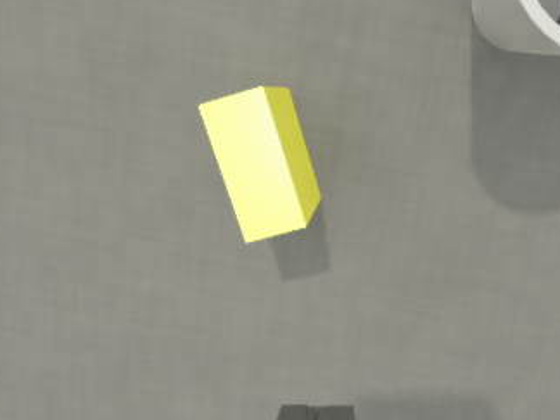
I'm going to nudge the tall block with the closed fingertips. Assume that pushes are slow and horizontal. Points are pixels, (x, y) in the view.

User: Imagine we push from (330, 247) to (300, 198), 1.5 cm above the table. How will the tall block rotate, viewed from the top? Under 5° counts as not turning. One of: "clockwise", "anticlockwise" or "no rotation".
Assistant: no rotation
